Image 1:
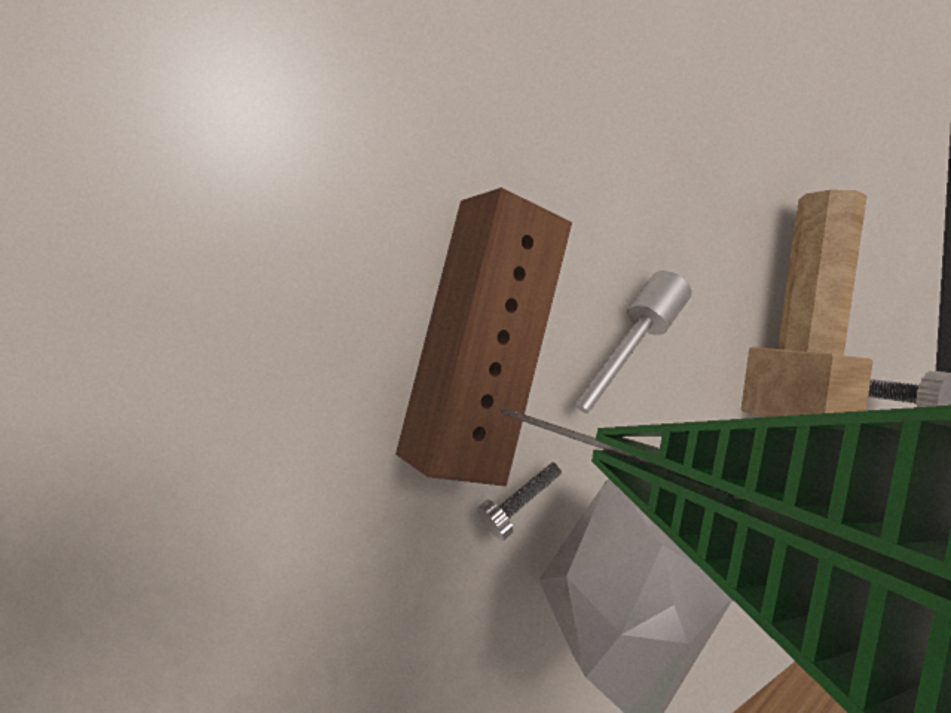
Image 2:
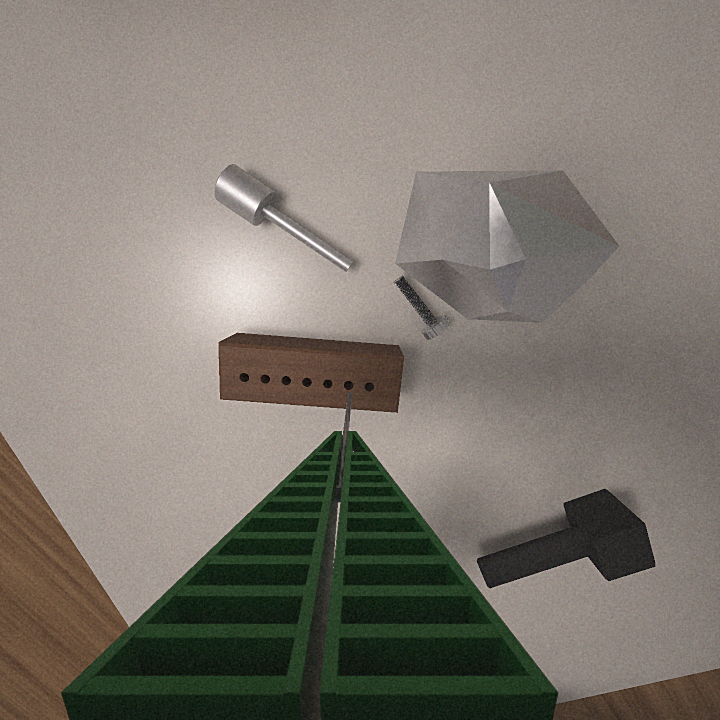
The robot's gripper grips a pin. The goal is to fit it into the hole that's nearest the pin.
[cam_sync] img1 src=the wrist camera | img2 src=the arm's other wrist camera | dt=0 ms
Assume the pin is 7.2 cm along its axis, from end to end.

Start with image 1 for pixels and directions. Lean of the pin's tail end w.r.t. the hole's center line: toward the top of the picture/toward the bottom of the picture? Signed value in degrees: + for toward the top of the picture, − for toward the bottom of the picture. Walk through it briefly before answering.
Leading end at [499, 409]
30 mm back along its center line: [570, 433]
If it were straight, that would be at [570, 434]
The difference has a component of 0.7 px toward the top of the picture
At about 4.31 px/mm, that's 0.7 / 4.31 = 0.2 mm
Its tail end leans asin(0.2 / 30) = 0° that way
Final answer: 0

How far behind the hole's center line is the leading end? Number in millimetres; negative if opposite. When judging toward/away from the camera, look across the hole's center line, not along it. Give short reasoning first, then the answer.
Image 1: leading end at [499, 409], hole at [487, 401]
Image 2: leading end at [350, 392], hole at [348, 385]
Let g be the gap along the axis, d the offset away from image 1's camera, and s the offset downward in image 1
s ≈ 1.1 mm
In image 1 it looks 4.1 mm out along the axis: 0.55 g + 0.83 d - 0.01 s = 4.1
In image 2 it looks 2.9 mm out along the axis: 0.33 g - 0.94 d + 0.06 s = 2.9
Solving: g = 7.9 mm, d = -0.3 mm
Final answer: -0.3
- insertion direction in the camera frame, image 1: [-0.51, -0.10, 0.86]
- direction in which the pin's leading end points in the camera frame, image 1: [-0.51, -0.10, 0.86]
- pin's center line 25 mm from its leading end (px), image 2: [347, 415]
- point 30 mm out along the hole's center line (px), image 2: [345, 411]
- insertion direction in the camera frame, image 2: [0.00, -0.26, 0.97]
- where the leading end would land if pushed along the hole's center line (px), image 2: [350, 386]
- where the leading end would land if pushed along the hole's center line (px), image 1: [485, 404]
